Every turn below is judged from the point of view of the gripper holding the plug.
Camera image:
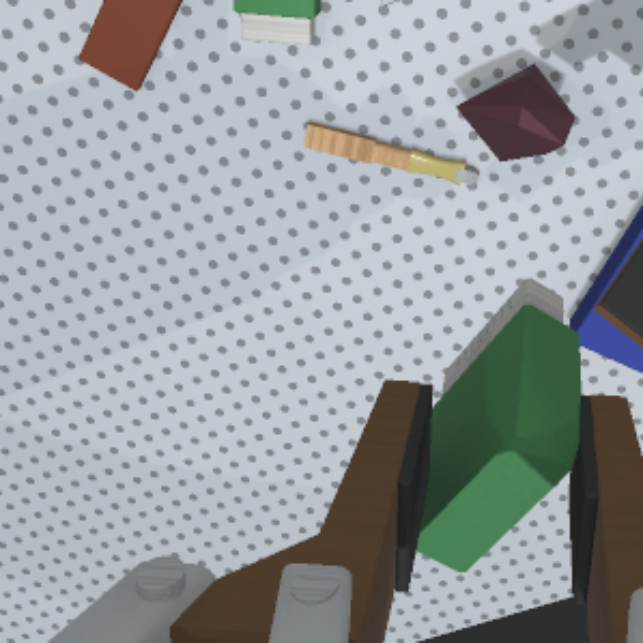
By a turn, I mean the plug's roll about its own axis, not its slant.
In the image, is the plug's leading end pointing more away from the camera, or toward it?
away

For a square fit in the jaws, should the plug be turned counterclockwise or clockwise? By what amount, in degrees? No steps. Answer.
counterclockwise, 32°
